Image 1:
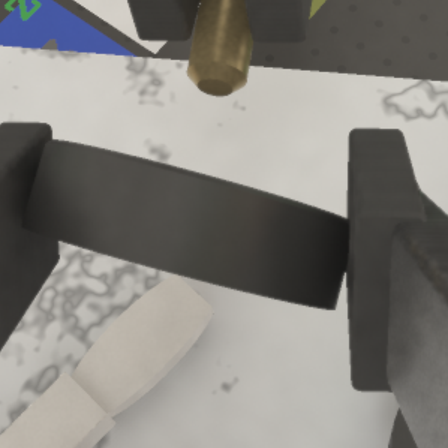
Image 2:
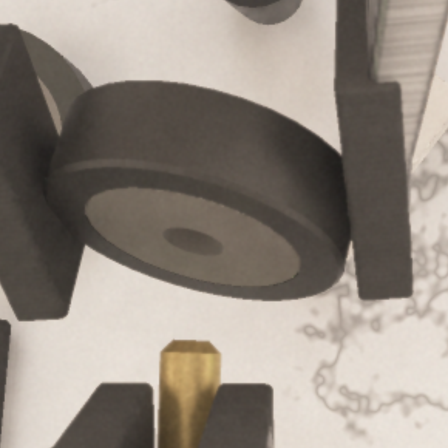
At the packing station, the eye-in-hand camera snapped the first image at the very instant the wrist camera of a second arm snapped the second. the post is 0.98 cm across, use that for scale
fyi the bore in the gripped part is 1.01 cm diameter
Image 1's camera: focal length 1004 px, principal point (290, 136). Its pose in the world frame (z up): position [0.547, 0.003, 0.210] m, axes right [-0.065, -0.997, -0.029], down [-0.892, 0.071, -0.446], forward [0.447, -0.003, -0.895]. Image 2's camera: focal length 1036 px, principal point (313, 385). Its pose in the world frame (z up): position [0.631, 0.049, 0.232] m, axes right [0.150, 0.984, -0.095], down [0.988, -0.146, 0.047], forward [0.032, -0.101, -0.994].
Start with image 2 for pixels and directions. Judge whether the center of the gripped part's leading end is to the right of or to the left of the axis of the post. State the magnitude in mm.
Left, 0.1 mm

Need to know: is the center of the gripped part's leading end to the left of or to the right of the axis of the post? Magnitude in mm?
Left, 0.1 mm

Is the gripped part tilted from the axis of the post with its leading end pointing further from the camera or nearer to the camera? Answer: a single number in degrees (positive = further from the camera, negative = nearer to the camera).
-16

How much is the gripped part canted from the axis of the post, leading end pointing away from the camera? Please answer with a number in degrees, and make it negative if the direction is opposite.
-16

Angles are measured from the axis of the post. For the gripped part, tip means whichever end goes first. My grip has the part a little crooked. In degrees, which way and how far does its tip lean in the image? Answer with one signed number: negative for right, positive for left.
12°

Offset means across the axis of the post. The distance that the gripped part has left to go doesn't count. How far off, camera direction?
1.8 mm too far from the camera.

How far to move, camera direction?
1.8 mm toward the camera.

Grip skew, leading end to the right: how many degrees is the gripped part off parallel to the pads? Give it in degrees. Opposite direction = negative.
-14
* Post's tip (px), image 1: (215, 87)
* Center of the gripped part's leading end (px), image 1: (203, 182)
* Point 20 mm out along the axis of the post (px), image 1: (194, 203)
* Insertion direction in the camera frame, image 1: [0.12, -0.90, 0.43]
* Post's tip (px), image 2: (191, 340)
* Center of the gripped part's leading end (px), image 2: (193, 241)
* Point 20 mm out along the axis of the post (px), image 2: (195, 213)
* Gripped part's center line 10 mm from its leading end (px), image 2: (208, 186)
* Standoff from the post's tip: 15.7 mm
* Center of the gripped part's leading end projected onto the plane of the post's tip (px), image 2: (190, 340)
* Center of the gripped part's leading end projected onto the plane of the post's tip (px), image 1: (219, 93)
